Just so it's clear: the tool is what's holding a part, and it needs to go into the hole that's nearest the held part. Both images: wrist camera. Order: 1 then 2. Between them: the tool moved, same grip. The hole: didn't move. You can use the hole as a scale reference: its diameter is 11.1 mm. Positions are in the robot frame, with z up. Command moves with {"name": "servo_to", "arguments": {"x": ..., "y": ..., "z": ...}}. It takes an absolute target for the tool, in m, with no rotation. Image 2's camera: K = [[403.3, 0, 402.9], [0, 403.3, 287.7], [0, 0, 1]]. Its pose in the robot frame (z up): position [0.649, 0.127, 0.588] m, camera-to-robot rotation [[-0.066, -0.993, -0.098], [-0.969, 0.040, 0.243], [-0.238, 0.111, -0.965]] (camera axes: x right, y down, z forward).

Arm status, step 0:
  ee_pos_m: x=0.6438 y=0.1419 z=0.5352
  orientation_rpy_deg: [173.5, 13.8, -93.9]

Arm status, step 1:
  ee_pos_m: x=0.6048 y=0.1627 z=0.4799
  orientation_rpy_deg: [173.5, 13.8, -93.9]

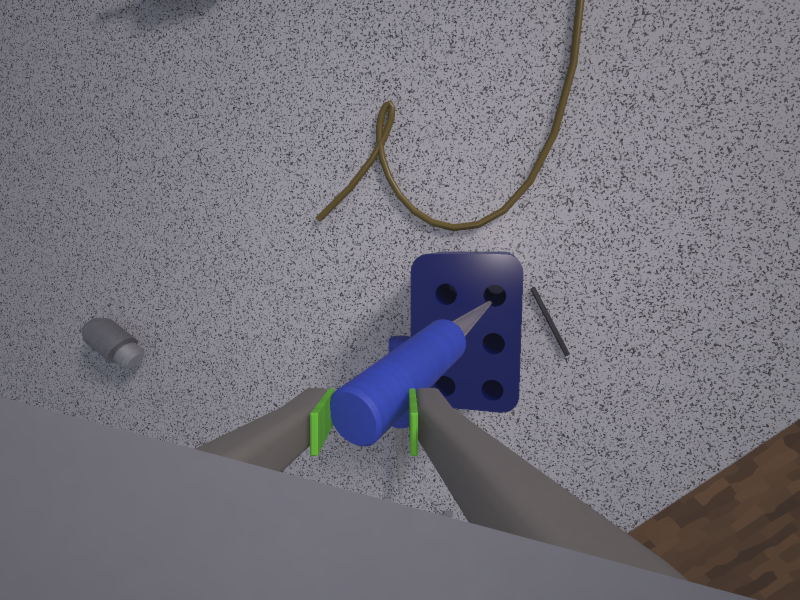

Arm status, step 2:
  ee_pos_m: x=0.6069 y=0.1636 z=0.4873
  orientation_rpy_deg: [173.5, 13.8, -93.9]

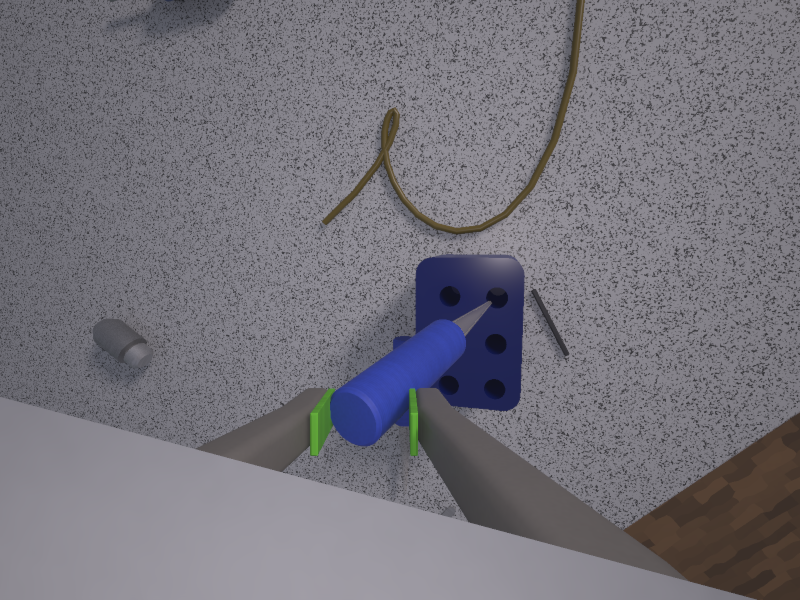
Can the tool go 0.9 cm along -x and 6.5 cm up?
{"name": "servo_to", "arguments": {"x": 0.5979, "y": 0.1636, "z": 0.5523}}
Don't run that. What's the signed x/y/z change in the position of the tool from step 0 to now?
x=-0.0369 y=0.0217 z=-0.0479
